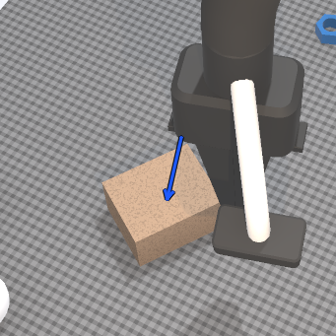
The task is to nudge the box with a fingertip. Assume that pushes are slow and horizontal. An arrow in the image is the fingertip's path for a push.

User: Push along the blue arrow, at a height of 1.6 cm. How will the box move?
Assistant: It slides, and turns clockwise by about 15° (seen from above).
